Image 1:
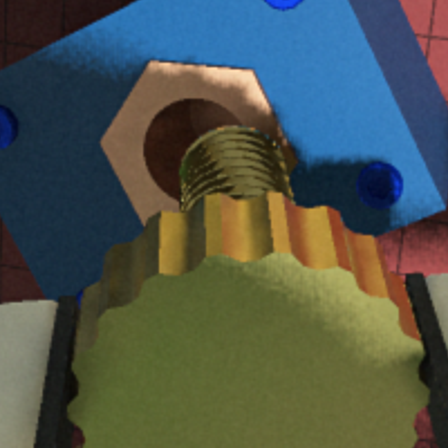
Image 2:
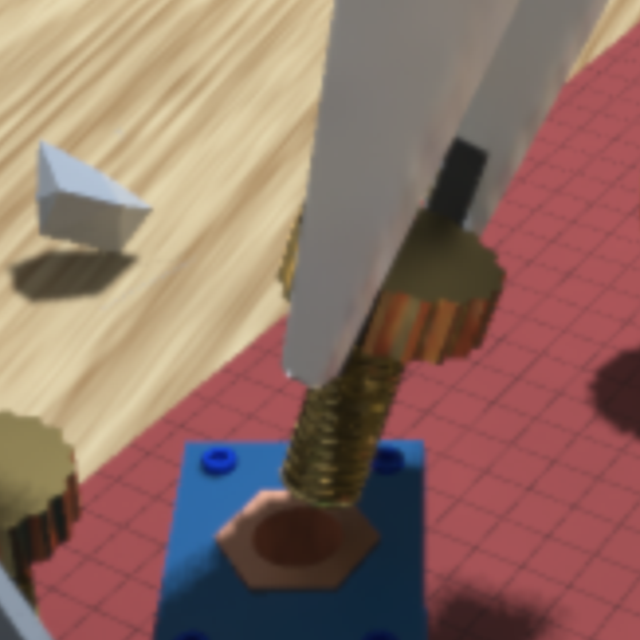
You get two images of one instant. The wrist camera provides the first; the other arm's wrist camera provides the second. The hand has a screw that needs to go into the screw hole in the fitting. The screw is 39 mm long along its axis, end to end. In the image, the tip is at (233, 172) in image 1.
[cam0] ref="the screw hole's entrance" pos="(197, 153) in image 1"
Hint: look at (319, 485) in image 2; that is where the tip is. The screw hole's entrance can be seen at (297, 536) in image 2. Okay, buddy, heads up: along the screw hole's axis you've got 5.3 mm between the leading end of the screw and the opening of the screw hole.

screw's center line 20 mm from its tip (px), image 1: (241, 274)
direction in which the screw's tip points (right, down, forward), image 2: [-0.31, 0.86, 0.40]
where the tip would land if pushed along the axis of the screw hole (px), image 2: (320, 514)
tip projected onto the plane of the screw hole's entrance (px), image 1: (243, 160)
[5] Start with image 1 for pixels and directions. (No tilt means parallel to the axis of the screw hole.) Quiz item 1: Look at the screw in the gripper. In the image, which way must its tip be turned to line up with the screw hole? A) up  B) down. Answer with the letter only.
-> B
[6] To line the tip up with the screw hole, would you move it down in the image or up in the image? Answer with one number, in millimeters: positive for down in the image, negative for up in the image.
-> -0.6
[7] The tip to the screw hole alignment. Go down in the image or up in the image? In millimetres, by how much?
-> 0.6 mm up
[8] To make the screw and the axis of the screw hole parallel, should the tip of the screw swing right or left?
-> right
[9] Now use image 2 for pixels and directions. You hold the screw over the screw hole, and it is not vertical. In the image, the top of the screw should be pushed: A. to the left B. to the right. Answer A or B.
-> A
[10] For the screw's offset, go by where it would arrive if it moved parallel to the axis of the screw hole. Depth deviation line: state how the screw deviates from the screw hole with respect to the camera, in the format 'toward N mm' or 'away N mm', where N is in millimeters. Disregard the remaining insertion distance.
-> away 4.3 mm
